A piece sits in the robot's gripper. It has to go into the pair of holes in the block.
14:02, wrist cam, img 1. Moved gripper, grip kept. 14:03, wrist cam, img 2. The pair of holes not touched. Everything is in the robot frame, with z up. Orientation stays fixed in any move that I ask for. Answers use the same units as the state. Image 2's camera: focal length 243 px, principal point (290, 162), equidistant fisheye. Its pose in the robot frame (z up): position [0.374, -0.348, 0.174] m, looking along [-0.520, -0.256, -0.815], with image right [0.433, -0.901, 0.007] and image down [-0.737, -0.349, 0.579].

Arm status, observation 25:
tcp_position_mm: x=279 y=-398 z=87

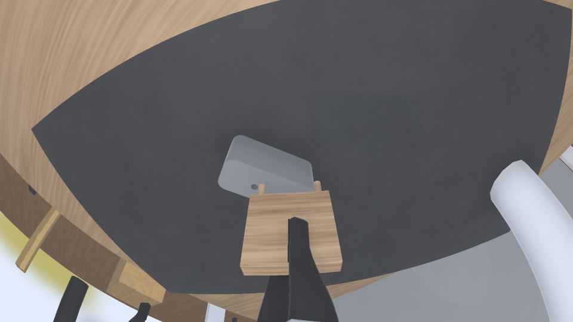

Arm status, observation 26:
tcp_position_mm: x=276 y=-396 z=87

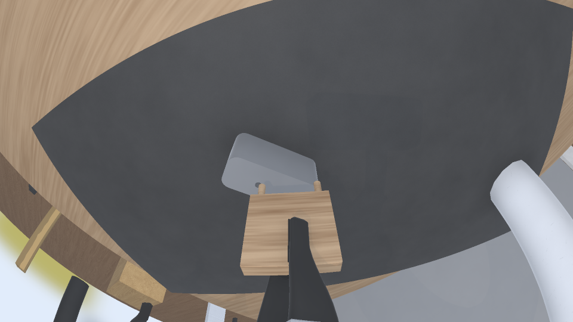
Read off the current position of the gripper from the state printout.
x=276 y=-396 z=87
